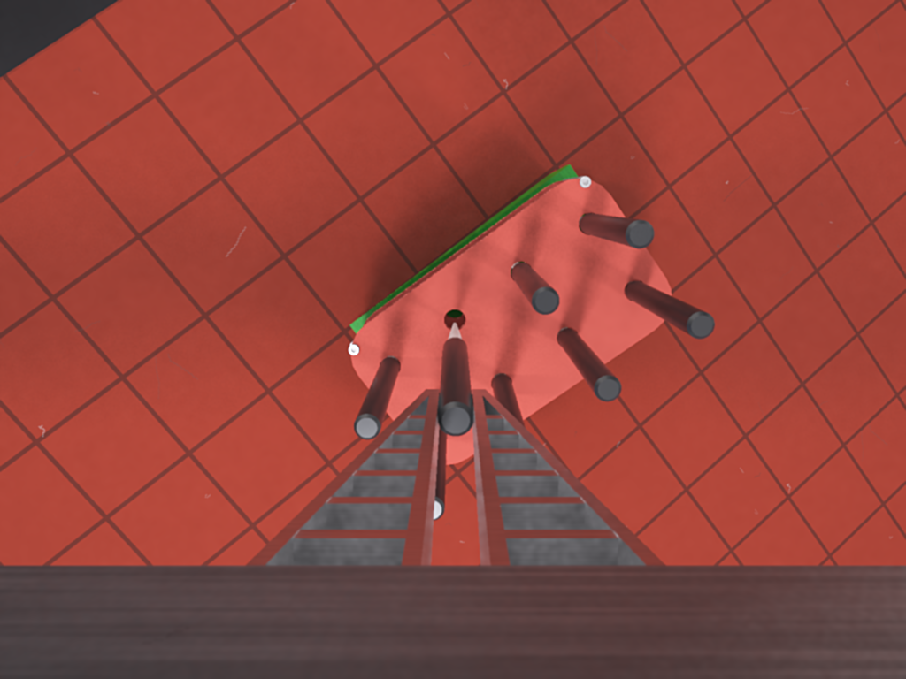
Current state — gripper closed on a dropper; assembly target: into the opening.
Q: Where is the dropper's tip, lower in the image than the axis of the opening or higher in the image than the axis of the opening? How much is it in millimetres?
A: 1.1 mm lower
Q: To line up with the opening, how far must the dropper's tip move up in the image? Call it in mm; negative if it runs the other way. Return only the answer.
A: +1.1
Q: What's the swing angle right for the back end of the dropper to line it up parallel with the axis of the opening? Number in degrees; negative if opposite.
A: 0
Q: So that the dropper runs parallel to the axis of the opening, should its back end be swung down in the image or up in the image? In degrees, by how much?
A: 0°
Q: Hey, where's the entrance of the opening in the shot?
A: [454, 320]
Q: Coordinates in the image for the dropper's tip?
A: [454, 324]
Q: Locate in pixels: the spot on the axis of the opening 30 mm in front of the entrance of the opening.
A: [454, 334]
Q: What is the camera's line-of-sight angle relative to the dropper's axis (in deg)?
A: 10
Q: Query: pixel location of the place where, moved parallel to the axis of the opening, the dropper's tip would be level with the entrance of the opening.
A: [454, 322]
